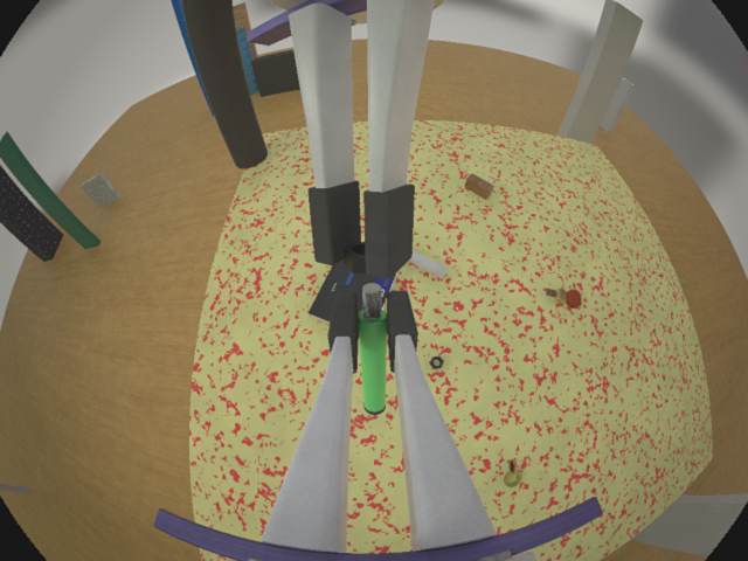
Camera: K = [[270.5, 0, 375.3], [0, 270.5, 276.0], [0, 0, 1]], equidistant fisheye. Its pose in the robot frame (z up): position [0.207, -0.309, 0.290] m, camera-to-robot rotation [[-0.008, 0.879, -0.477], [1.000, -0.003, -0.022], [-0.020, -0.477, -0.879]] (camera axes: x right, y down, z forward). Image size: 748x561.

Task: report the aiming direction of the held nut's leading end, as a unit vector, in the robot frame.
[0.46, -0.09, -0.88]

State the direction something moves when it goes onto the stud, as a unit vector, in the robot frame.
[0.55, 0.00, -0.84]

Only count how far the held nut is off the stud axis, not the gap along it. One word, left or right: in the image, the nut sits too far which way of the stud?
left

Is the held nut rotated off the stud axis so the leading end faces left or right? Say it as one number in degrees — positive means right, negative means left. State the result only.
-5

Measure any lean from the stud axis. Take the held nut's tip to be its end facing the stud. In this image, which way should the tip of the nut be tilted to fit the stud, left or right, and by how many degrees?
Right, 5 degrees

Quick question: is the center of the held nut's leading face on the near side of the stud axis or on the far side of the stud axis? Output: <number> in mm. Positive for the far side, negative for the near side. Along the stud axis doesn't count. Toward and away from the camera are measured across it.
-1.2

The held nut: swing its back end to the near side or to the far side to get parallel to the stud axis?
Far side

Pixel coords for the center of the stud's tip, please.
x=371, y=287

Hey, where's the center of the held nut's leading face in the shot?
x=362, y=265

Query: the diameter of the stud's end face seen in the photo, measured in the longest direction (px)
19

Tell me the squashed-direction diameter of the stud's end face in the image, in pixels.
10

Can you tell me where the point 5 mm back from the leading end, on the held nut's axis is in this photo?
x=363, y=253

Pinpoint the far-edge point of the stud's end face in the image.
x=371, y=283

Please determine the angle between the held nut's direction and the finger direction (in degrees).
8

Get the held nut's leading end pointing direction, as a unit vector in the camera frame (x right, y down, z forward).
[-0.08, 0.83, 0.56]

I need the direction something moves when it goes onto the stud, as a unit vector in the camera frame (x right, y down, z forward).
[0.01, 0.88, 0.47]

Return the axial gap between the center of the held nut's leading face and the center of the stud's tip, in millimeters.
10.8

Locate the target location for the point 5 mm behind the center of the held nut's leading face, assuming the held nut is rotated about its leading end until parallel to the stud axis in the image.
x=362, y=253

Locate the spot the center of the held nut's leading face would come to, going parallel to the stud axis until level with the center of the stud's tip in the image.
x=363, y=289

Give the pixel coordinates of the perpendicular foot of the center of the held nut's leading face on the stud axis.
x=371, y=263
